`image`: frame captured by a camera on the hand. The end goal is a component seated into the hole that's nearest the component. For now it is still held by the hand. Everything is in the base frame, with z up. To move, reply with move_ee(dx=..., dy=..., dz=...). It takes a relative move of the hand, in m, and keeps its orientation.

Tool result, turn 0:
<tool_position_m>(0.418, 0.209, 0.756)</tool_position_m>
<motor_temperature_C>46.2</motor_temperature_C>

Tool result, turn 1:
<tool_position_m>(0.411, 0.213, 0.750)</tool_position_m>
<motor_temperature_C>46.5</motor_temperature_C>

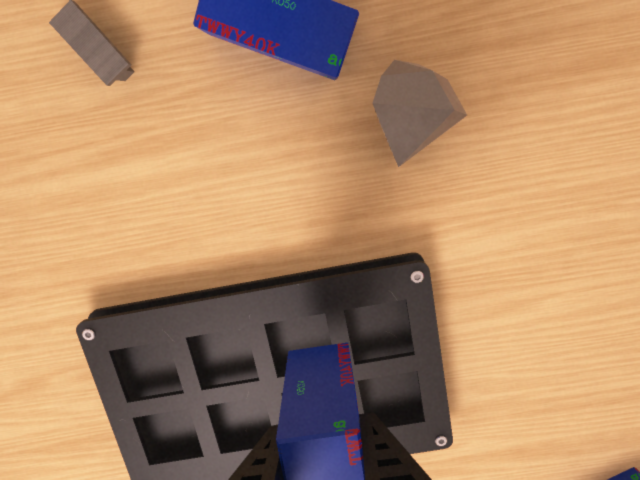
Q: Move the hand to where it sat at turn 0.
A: move_ee(dx=0.007, dy=-0.004, dz=0.006)
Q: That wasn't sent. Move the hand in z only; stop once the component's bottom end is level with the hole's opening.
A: move_ee(dx=0.000, dy=0.000, dz=-0.023)
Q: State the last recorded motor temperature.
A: 46.5 C
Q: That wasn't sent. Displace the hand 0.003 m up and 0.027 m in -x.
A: move_ee(dx=-0.027, dy=0.000, dz=0.003)
